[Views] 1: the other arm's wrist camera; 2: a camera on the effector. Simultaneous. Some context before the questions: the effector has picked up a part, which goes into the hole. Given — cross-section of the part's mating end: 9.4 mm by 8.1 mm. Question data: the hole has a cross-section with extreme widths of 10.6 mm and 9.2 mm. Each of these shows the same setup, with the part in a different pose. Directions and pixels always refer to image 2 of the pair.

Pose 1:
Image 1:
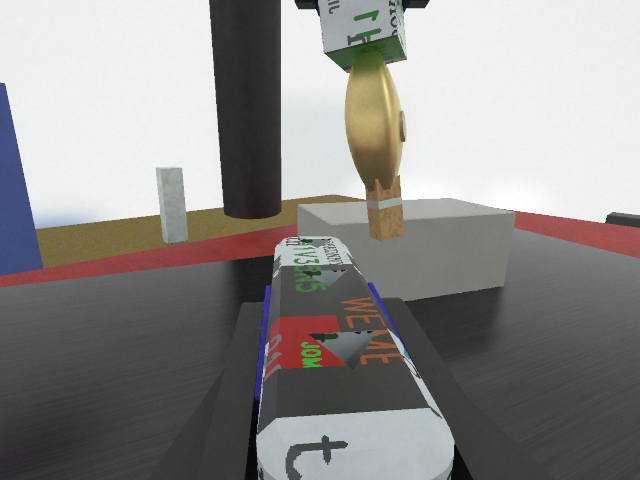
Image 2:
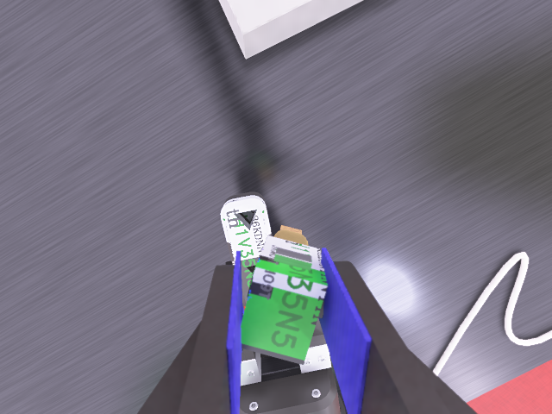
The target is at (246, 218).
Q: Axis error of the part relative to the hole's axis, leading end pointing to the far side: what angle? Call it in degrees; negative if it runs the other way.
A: 5

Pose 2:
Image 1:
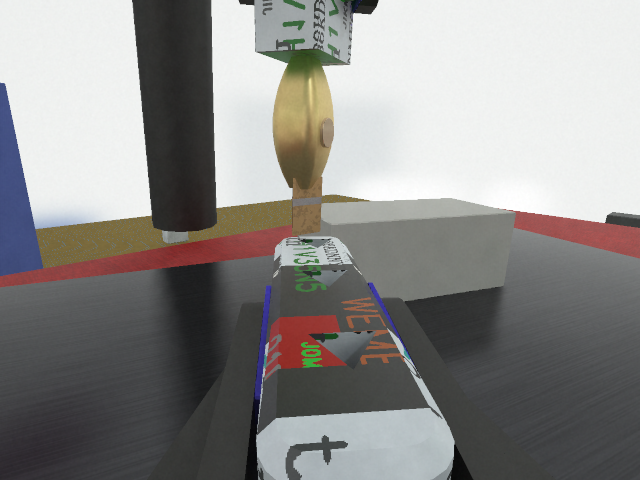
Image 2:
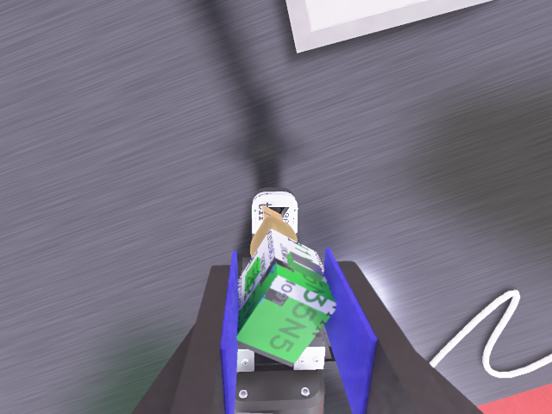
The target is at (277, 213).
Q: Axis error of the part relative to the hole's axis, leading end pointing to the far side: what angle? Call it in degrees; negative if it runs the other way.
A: -2

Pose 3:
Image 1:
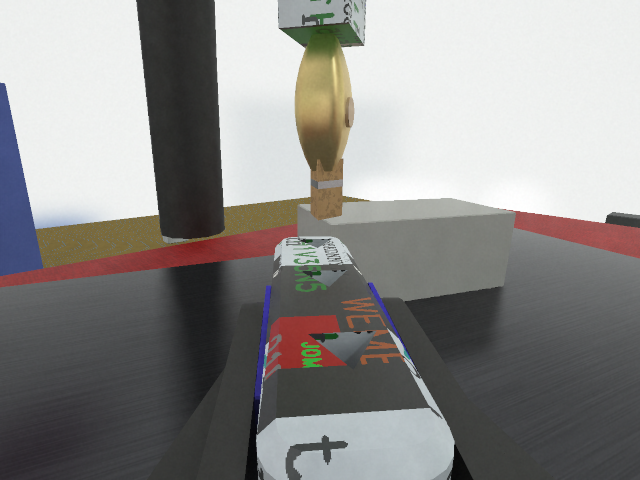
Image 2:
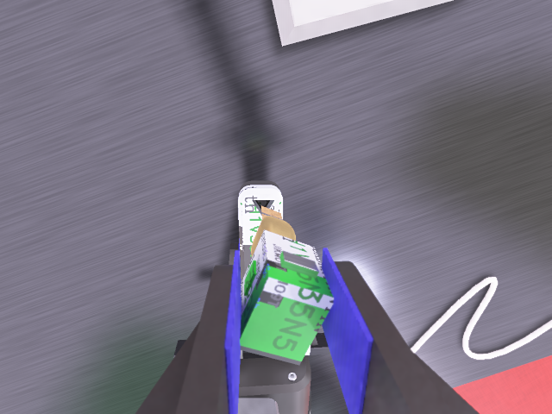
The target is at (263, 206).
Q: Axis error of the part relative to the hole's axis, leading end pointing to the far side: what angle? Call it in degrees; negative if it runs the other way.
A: 0

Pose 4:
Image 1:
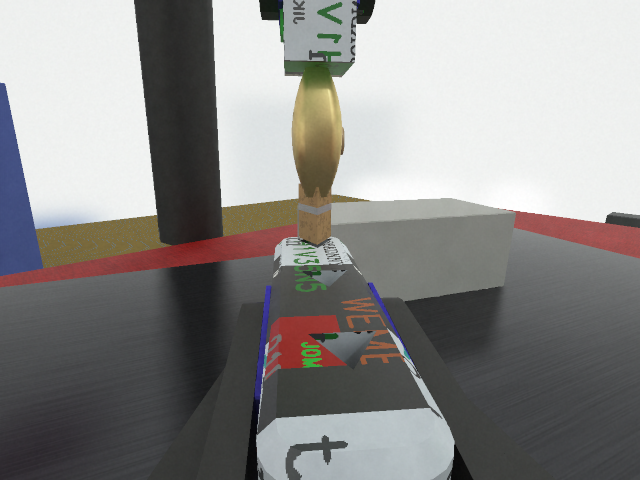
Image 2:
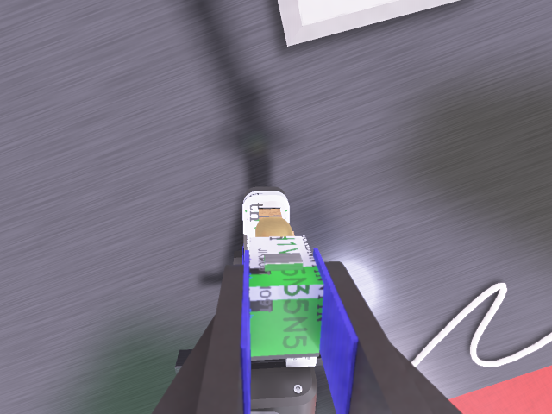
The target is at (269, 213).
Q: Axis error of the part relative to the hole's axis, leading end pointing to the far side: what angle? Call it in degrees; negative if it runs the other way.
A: 0

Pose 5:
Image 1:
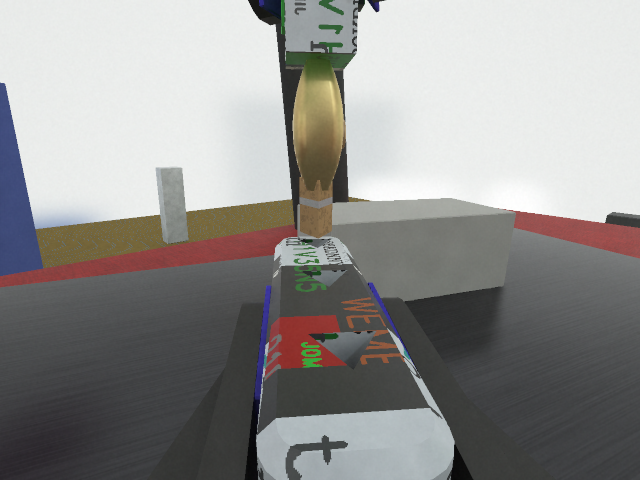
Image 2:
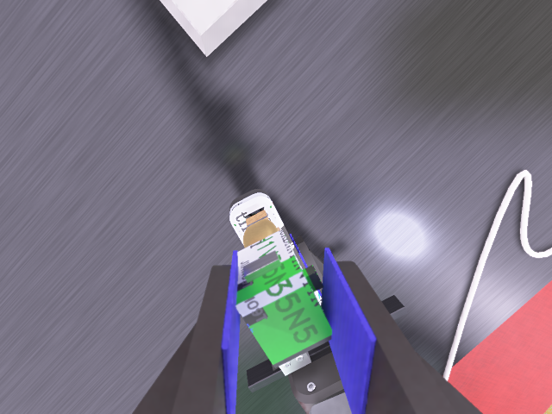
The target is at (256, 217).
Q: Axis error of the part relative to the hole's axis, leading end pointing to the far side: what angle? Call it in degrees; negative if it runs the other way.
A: 0
